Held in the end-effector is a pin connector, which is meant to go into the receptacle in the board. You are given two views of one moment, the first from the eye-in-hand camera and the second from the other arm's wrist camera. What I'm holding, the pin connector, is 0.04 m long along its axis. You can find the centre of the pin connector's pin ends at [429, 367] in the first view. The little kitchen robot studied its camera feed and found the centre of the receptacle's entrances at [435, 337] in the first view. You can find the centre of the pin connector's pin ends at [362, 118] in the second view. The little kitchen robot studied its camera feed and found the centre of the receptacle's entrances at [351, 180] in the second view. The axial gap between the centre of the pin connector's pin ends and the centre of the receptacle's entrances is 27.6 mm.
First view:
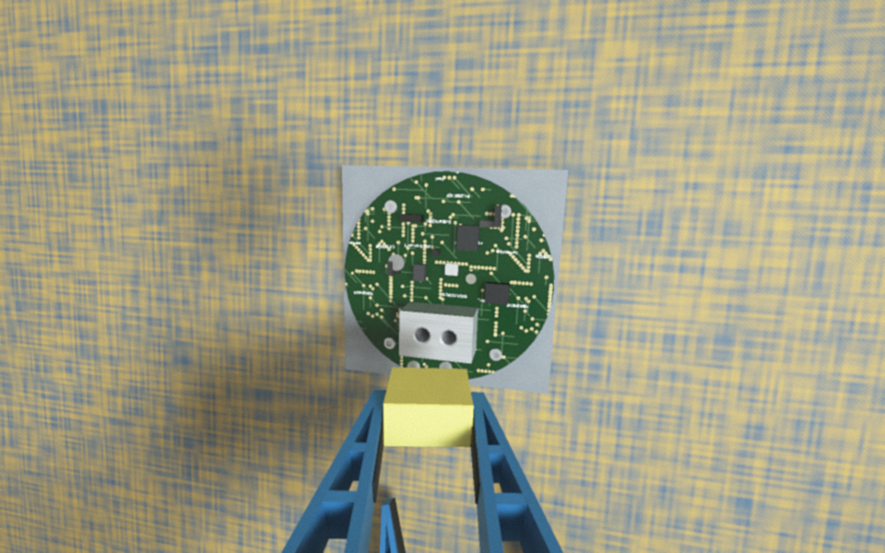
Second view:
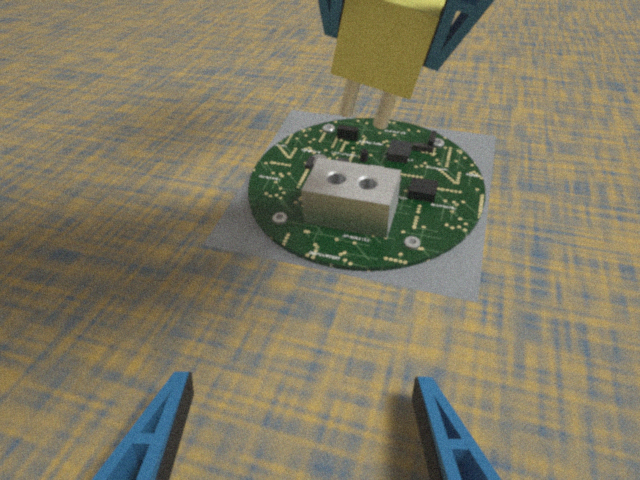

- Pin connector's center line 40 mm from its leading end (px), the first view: [427, 425]
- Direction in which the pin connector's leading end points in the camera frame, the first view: [-0.02, -0.20, 0.98]
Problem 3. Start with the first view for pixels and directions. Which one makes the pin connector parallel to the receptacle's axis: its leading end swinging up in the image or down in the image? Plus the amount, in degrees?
Down, 0.4°
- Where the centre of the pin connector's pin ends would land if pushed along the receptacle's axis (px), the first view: [444, 342]
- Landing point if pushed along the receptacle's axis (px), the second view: [361, 184]
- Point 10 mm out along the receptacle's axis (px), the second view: [352, 157]
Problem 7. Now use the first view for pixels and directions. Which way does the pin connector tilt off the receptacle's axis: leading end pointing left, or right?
Left
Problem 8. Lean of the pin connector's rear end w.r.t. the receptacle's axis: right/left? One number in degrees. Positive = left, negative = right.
-12.8
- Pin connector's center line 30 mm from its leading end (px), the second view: [387, 30]
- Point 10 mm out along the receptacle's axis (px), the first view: [429, 344]
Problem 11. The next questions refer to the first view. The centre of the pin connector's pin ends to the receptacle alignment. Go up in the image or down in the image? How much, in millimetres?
Up, 2.0 mm
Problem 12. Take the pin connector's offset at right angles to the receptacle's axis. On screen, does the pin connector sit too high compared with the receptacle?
No
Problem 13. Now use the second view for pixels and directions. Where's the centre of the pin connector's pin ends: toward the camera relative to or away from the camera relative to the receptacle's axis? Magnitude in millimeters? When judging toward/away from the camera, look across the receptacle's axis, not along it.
Toward, 2.8 mm
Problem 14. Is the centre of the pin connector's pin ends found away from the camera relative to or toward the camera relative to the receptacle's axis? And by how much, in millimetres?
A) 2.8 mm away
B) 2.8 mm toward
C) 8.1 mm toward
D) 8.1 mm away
B
